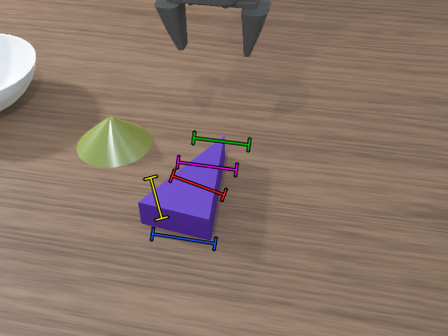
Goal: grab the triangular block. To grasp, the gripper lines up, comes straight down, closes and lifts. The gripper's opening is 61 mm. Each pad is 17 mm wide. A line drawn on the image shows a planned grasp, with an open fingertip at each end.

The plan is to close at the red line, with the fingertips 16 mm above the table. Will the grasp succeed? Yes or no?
Yes
